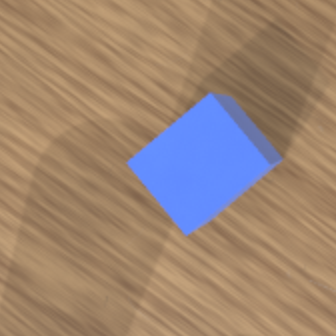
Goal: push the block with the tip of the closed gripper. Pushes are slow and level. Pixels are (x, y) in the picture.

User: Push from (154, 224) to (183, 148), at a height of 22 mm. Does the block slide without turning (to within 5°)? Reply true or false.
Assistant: false
